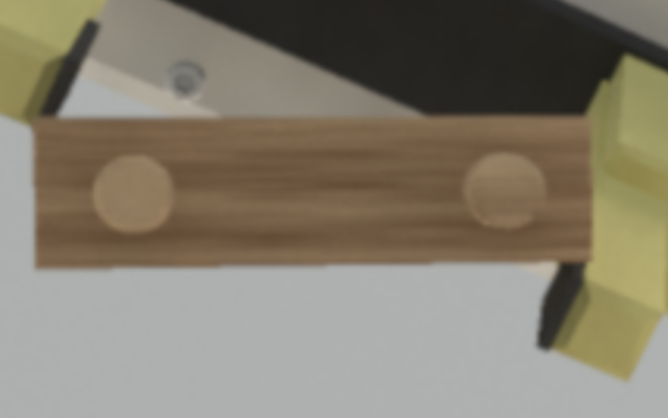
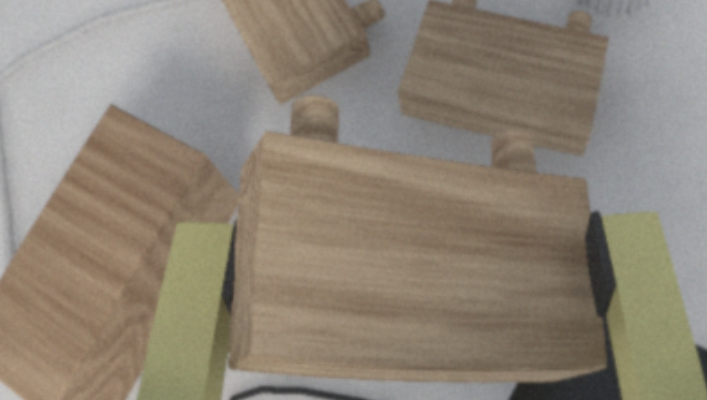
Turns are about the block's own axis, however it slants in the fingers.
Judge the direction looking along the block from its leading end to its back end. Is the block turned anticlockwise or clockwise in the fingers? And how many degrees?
anticlockwise, 25 deg
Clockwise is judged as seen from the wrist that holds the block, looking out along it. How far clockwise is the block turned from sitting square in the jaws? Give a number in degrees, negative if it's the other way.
25
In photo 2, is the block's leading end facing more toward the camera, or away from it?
away
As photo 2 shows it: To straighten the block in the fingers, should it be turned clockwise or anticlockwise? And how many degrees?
anticlockwise, 25 deg
